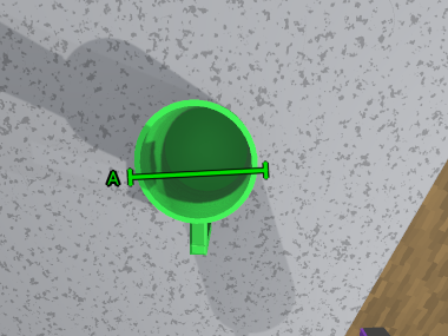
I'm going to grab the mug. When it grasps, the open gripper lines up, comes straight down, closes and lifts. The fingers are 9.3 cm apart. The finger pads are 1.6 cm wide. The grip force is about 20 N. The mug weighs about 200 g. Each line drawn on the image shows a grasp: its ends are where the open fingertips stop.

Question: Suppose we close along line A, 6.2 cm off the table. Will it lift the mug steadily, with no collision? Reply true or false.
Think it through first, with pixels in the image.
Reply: Open fingertips: (130, 177) and (265, 170)
Way in: clear.
The fingers overlap it by 2.4 cm from their tips.
Width at the pads: 7.4 cm
Once gripped, the pads press on it head-on.
Weight: about 200 g
Center of mass: (202, 163), 0.4 cm horizontally from the middle of where it's gripped
The pads can hold that.
Answer: true
